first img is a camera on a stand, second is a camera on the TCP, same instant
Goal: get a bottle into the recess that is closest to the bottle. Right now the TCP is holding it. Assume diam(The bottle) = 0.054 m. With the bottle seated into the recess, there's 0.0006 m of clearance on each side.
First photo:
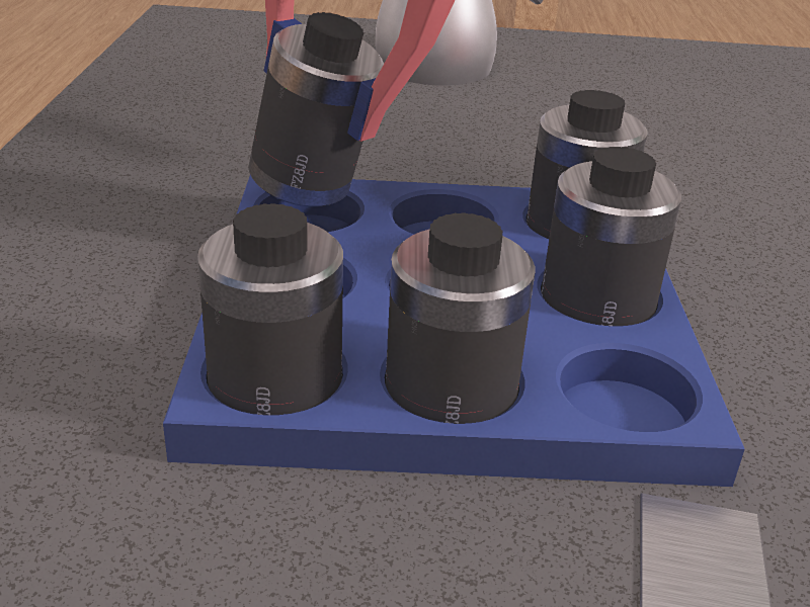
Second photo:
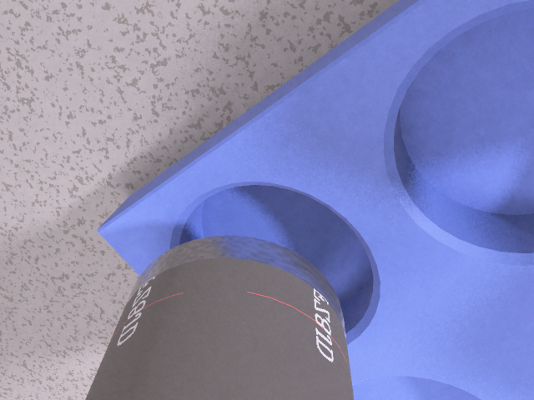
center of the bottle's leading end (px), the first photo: [299, 178]
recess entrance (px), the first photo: [309, 206]
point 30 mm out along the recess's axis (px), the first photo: [308, 155]
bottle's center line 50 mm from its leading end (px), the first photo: [319, 94]
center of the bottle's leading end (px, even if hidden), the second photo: [235, 322]
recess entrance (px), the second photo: [270, 277]
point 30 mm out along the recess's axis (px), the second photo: [233, 358]
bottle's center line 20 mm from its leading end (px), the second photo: [227, 382]
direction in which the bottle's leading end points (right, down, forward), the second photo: [0.04, -0.46, 0.88]
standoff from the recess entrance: 0.0161 m
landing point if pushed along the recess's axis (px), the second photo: [254, 282]
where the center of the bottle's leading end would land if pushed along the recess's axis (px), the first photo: [299, 205]
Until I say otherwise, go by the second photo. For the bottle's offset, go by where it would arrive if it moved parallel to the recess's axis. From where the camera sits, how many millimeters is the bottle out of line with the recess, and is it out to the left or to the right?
3.2 mm, to the left
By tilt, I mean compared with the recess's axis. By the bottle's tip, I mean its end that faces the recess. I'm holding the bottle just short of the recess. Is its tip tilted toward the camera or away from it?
Away from the camera.
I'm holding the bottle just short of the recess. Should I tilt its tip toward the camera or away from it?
Toward the camera.
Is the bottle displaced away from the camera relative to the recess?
Yes
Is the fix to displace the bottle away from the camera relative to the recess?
No
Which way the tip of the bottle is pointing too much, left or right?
It points too much to the left.
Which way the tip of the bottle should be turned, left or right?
It should be turned to the right.
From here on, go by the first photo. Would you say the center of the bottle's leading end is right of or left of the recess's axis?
left
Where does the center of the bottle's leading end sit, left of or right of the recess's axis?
left
